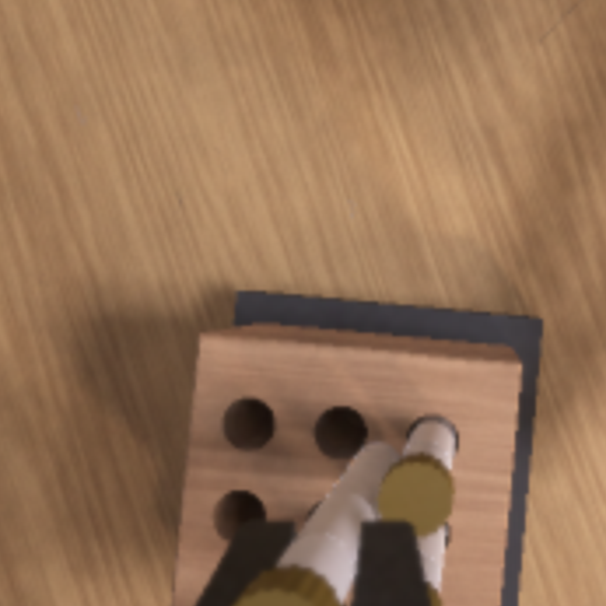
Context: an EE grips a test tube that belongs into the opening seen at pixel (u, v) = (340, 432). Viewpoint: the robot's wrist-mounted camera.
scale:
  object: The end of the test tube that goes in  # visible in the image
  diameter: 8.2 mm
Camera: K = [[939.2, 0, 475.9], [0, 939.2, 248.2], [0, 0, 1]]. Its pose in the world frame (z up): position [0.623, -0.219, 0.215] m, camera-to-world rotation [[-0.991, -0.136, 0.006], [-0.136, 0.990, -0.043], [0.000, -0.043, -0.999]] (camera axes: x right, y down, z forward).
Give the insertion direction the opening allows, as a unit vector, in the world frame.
[0.00, 0.00, -1.00]

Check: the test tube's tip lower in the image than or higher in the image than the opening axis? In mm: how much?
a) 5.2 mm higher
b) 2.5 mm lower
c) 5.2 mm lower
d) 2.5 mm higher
c

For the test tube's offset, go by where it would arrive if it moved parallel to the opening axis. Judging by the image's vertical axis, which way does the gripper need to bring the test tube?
Up

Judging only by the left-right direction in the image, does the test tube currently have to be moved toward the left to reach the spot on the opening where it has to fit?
Yes

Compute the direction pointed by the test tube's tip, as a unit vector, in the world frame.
[0.00, 0.00, -1.00]

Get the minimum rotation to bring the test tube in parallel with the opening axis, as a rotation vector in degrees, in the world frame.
[0, 0, 0]

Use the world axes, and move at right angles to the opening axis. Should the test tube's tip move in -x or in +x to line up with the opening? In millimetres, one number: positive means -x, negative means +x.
-7.9

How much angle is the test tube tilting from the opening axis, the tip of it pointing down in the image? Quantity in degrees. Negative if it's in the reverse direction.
0

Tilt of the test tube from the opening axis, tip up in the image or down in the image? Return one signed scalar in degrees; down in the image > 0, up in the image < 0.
0
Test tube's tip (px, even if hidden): (378, 463)
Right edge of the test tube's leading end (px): (398, 463)
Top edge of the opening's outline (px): (340, 405)
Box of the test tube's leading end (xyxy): [357, 443, 398, 483]
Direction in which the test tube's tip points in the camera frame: [0.00, 0.04, 1.00]

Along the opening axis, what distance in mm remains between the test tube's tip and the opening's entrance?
Can't tell exactly from nearly end-on: roughly 0 to 8 mm. A look from the side would settle it.
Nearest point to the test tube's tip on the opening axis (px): (338, 434)
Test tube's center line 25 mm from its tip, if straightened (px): (361, 493)
